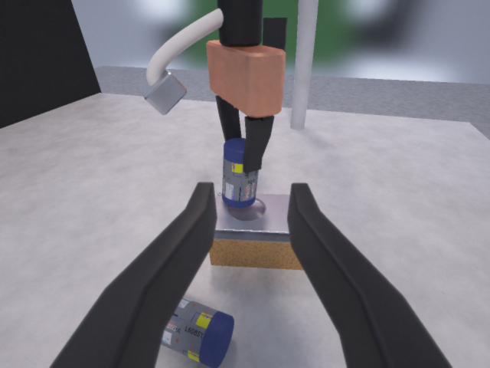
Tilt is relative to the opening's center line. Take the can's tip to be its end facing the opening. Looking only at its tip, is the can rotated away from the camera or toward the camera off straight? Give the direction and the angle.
Toward the camera, 4°
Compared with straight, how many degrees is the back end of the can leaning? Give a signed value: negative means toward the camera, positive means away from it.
+4°
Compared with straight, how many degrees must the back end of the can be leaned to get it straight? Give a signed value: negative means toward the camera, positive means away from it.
-4°
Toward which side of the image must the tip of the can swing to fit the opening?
Right
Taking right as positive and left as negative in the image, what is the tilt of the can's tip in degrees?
-5°
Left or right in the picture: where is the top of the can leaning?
Right
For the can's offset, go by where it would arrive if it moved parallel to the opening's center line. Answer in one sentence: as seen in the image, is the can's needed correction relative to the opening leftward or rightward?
Its needed correction is rightward.
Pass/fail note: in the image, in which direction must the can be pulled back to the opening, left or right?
Right
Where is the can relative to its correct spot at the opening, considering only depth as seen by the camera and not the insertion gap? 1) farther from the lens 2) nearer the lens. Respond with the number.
1
